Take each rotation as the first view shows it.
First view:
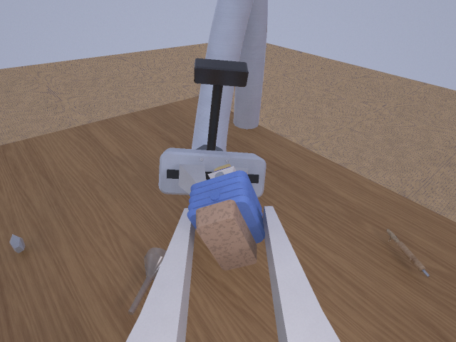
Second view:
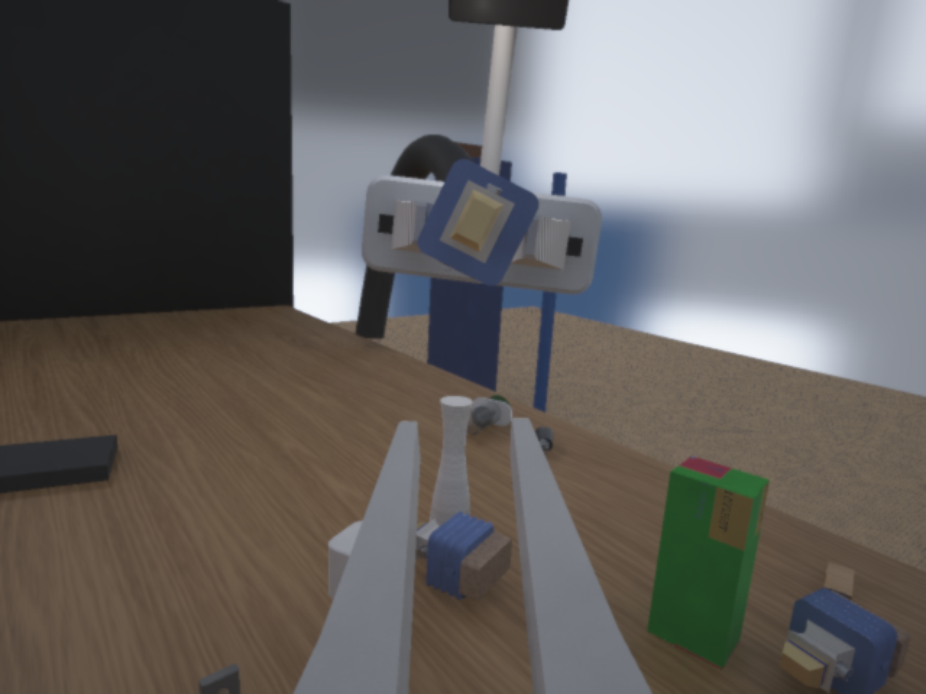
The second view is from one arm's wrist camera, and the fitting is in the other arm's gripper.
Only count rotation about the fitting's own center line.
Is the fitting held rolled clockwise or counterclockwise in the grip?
Counterclockwise
